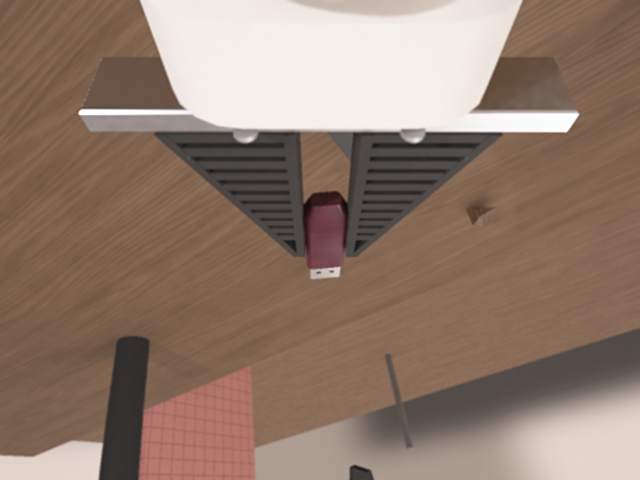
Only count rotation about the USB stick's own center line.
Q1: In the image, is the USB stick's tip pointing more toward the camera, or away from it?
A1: away
